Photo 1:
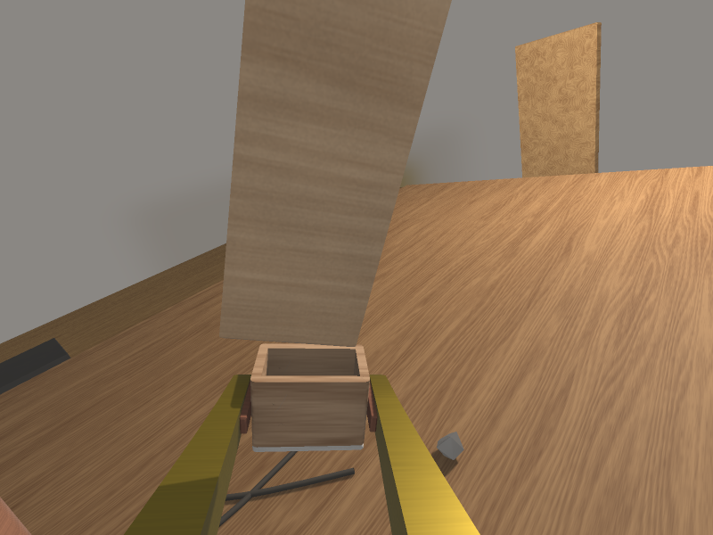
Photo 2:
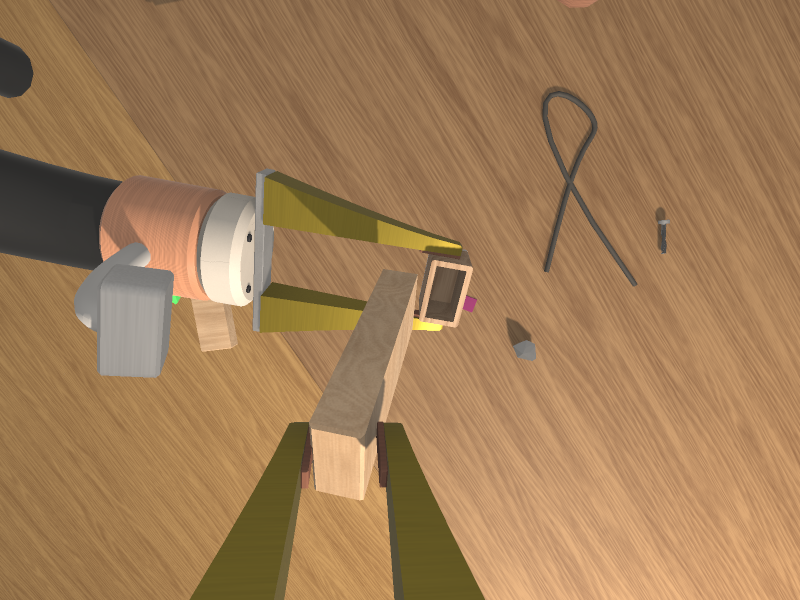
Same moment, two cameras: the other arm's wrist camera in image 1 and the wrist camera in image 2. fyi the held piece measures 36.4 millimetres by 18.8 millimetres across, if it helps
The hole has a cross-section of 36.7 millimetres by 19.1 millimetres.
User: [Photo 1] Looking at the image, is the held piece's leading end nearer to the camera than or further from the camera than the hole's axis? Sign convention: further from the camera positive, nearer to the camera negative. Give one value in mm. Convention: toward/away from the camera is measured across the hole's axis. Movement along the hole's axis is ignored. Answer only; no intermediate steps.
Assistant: -29.6
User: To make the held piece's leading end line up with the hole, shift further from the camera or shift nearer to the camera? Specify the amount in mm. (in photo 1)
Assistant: 29.6 mm further
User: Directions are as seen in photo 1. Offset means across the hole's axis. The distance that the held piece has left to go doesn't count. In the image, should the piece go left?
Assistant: No
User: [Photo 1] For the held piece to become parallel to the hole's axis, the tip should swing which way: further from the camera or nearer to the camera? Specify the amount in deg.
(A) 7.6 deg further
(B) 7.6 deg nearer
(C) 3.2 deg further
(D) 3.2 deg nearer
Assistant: B
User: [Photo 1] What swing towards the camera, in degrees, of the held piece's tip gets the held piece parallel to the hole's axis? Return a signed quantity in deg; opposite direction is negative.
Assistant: +7.6
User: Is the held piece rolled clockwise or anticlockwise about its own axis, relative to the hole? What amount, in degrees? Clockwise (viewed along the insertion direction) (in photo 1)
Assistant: 5.5 deg anticlockwise
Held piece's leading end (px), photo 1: (289, 324)
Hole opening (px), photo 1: (311, 361)
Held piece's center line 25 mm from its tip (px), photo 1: (303, 247)
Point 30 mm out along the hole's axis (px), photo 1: (314, 291)
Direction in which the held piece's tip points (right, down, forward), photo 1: [-0.22, 0.88, 0.42]
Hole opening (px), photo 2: (445, 295)
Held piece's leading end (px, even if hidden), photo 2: (398, 298)
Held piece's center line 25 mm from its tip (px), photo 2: (389, 324)
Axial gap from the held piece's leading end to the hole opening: 32.1 mm
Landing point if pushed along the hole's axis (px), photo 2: (401, 277)
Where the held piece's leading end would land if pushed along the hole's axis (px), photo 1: (288, 414)
